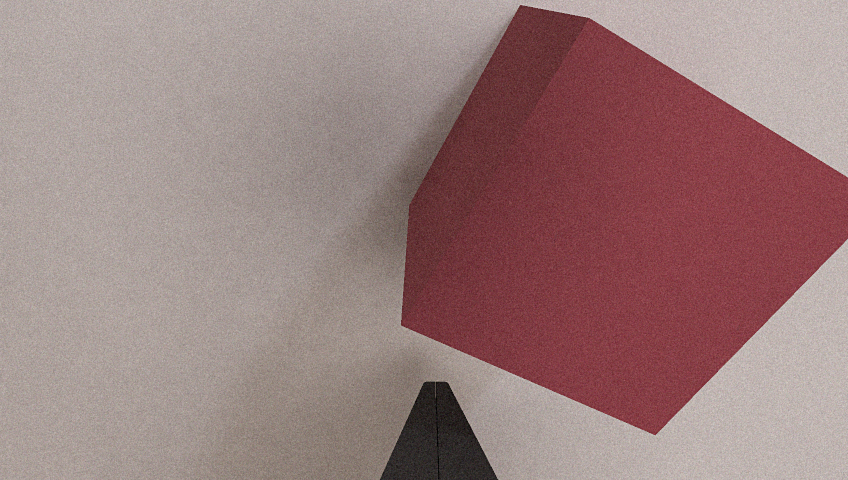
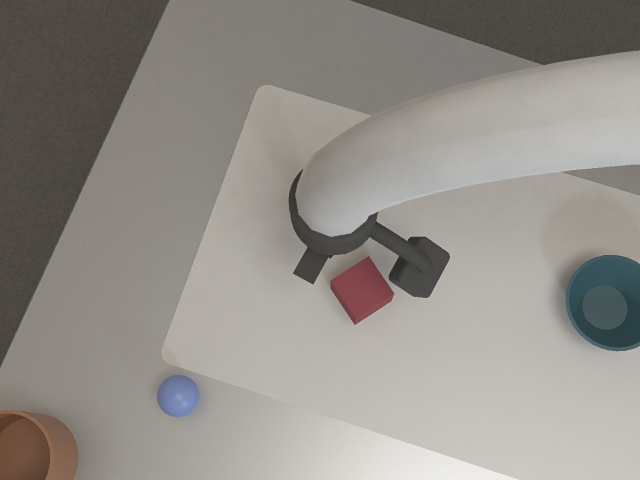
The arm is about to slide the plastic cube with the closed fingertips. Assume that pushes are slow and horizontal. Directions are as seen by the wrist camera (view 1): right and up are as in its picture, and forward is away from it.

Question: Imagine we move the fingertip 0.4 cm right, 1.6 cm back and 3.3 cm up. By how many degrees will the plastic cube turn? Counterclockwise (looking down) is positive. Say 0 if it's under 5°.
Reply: -20
